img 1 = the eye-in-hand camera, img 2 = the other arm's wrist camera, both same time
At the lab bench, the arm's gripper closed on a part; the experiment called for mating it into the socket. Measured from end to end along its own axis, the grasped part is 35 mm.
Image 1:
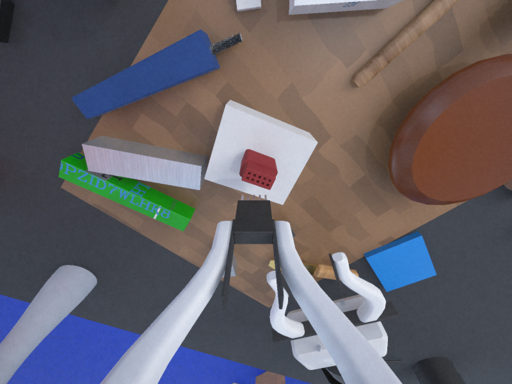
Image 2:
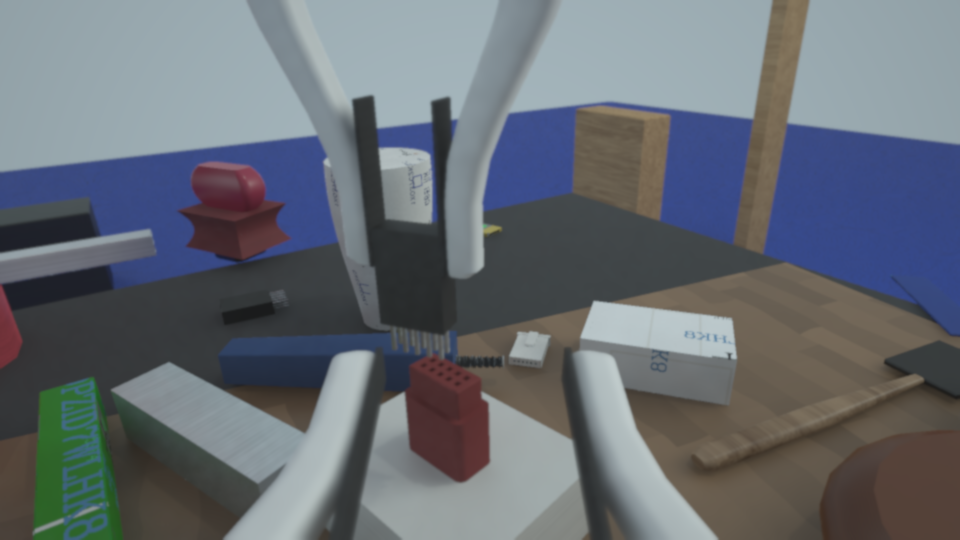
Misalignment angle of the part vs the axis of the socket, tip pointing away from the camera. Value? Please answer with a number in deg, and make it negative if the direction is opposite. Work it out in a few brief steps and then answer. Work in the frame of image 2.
Tip at (420, 350)
30 mm back along its center line: (413, 245)
If it were straight, that would be at (413, 245)
The difference has a component of 0.0 px away from the camera
At about 1.41 px/mm, that's 0.0 / 1.41 = 0.0 mm
Its tail end leans asin(0.0 / 30) = 0° that way
Final answer: 0
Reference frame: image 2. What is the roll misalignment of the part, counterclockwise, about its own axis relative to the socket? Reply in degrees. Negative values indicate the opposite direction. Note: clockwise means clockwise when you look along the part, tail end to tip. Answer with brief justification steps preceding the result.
Across its tip, its midline runs from (396, 345) to (446, 355)
Matched to the socket, that would run from (403, 341) to (439, 360)
So it's rolled about 21° counterclockwise
Final answer: +21
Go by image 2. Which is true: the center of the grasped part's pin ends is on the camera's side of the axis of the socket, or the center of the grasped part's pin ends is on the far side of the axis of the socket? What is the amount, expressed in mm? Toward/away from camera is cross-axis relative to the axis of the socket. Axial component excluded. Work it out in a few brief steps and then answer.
Image 2: tip at (420, 350), socket at (444, 371)
Image 1: tip at (254, 198), socket at (258, 179)
Let g be the gap along the axis, d the offset away from image 2's camera, and s the offset to the right in image 2
s ≈ -6.1 mm
In image 2 it looks 5.9 mm out along the axis: 0.84 g + 0.54 d + 0.01 s = 5.9
In image 1 it looks 11.4 mm out along the axis: 0.46 g - 0.79 d - 0.4 s = 11.4
Solving: g = 10.5 mm, d = -5.2 mm
Final answer: camera's side, 5.2 mm
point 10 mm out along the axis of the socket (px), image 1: (258, 187)
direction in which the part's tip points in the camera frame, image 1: [0.00, -0.52, 0.86]
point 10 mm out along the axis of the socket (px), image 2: (442, 340)
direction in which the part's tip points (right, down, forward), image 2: [0.02, 0.92, 0.39]
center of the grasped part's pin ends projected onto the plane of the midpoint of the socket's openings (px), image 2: (423, 383)
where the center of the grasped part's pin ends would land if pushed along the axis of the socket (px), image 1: (254, 189)
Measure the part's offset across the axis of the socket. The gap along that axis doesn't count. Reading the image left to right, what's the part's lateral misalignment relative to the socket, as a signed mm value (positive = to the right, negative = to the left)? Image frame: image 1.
-2.9 mm
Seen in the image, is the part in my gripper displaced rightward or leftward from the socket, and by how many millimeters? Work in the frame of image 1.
Leftward, 2.9 mm
